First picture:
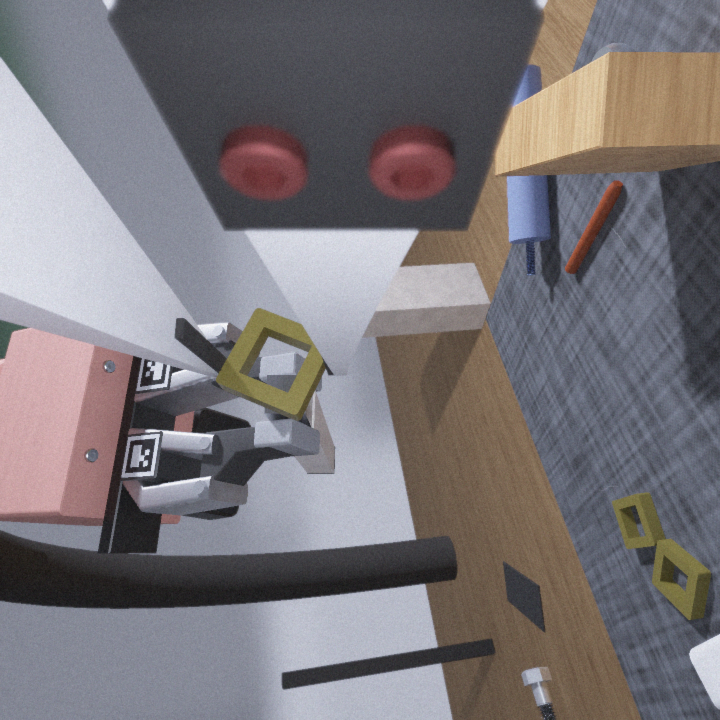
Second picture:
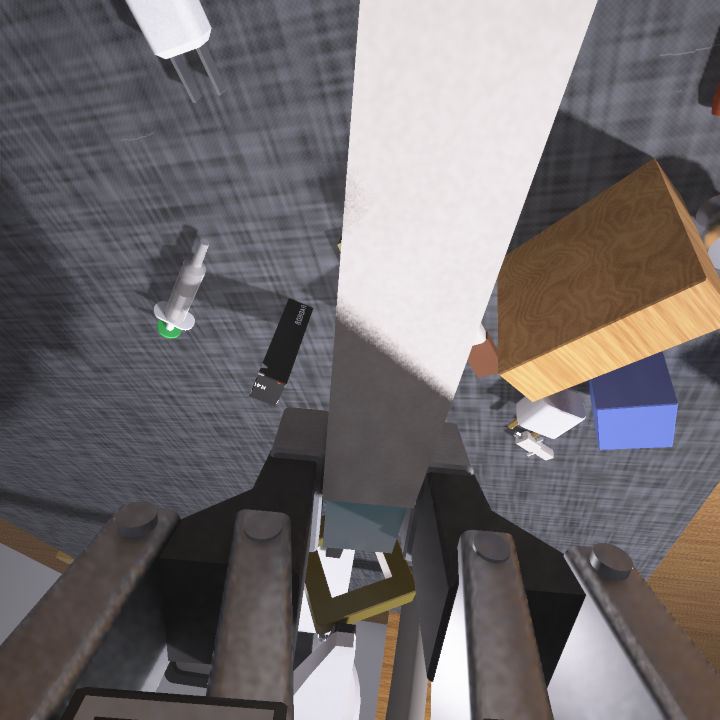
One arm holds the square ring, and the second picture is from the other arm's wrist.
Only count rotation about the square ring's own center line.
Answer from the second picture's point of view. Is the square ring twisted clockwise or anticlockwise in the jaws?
Anticlockwise
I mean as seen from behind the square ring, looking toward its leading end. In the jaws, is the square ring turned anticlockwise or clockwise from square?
Clockwise
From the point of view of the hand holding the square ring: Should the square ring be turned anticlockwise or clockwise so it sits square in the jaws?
Anticlockwise
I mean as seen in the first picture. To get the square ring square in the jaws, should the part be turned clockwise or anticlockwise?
Anticlockwise
